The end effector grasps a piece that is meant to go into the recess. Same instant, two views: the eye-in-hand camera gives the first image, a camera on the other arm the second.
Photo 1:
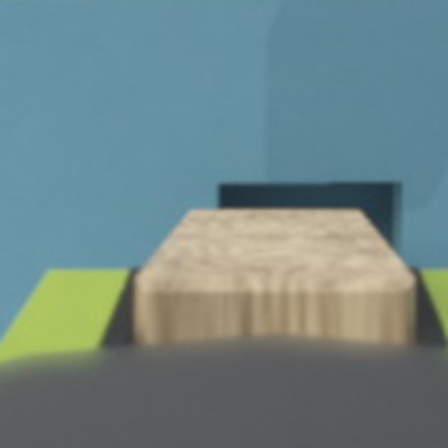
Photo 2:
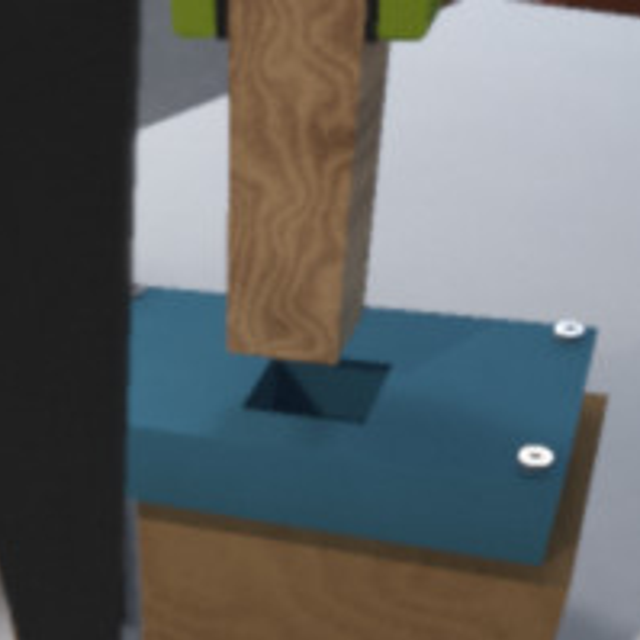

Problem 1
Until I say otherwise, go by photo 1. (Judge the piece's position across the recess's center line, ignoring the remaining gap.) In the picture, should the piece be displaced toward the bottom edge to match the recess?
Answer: No

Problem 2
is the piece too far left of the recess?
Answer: yes

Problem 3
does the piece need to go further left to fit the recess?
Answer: no

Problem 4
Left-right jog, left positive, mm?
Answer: -5 mm
